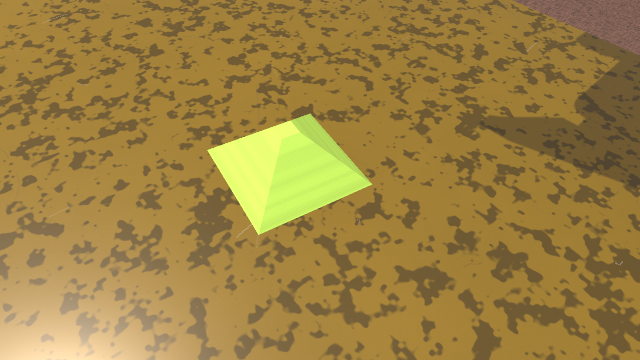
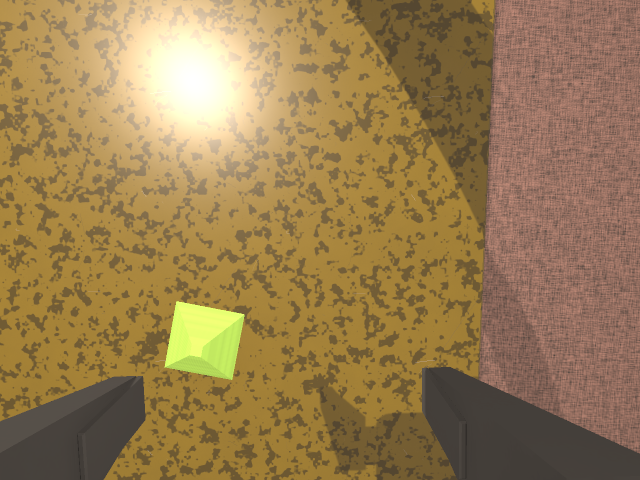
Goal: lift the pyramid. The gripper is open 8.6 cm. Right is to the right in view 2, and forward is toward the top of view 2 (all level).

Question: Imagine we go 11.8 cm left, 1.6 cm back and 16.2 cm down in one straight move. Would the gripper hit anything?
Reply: No.
